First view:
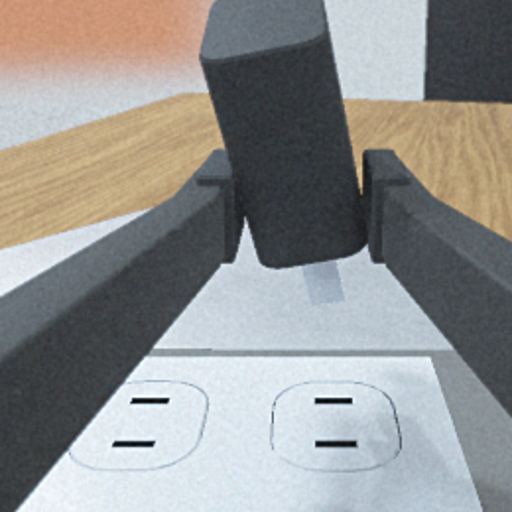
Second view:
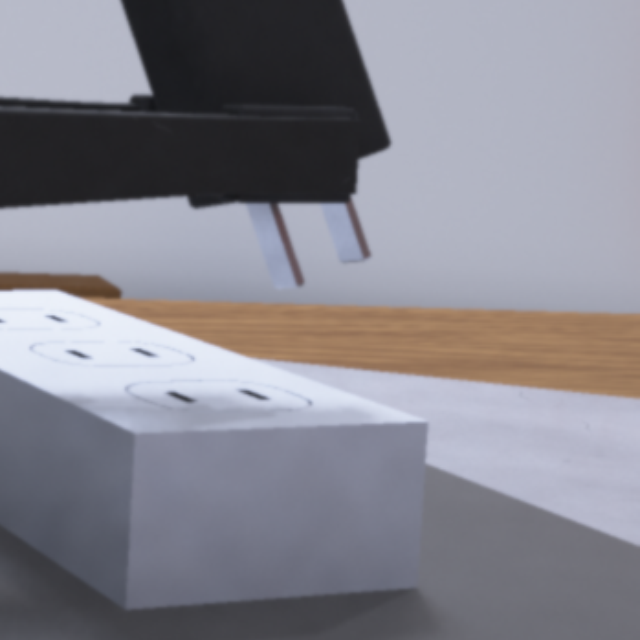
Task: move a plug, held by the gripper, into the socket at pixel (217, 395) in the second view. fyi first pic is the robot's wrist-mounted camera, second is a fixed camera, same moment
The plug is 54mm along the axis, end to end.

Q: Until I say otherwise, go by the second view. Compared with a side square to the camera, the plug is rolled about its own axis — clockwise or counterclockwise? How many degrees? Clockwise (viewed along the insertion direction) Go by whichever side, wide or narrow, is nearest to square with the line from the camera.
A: 33° counterclockwise
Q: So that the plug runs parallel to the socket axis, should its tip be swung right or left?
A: left
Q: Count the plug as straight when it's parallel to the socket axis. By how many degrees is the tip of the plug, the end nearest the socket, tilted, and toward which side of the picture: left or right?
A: 21° to the right
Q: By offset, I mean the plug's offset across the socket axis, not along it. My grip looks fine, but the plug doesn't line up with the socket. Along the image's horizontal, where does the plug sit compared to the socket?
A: To the right of it.
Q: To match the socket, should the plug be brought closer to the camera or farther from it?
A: Closer
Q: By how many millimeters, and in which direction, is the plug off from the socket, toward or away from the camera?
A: 11.2 mm away from the camera
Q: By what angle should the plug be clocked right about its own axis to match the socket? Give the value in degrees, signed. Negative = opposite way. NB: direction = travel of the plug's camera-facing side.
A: 0
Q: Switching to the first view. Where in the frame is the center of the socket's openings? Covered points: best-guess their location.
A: (334, 421)
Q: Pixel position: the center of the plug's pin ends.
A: (326, 279)
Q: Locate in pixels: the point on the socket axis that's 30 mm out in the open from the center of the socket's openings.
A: (336, 256)
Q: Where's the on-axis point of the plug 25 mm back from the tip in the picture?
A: (300, 170)
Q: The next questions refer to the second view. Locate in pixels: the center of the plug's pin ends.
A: (323, 274)
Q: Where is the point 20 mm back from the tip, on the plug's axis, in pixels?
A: (282, 152)
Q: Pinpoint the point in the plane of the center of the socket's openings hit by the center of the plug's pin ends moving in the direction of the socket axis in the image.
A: (316, 390)
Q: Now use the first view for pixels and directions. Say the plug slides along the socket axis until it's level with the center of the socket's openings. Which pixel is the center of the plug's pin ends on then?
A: (325, 367)
